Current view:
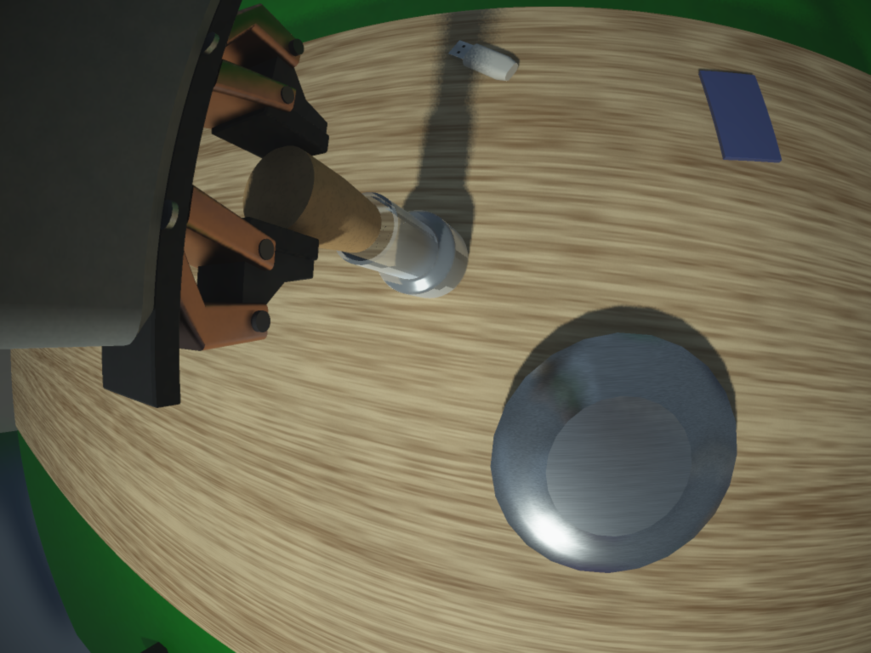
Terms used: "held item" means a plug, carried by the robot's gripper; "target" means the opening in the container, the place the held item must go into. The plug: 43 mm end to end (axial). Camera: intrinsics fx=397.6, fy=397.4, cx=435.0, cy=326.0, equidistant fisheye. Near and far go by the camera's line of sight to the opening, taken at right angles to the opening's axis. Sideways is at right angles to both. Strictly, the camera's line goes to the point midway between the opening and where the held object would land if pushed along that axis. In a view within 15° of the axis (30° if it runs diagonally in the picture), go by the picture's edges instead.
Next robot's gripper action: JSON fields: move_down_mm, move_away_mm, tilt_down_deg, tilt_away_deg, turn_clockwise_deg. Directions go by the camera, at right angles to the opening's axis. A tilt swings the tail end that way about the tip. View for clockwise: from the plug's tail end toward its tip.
{"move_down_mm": -0.3, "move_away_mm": 0.1, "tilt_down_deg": 0, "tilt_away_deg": 0, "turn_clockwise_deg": 0}
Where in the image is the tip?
(356, 225)
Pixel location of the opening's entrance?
(363, 227)
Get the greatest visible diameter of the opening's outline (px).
67 px
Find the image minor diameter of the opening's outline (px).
56 px
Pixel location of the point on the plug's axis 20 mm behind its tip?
(324, 211)
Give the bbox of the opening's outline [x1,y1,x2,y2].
[335, 196, 394, 260]
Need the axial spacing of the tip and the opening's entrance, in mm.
4.8 mm
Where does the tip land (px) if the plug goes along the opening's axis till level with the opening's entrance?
(363, 228)
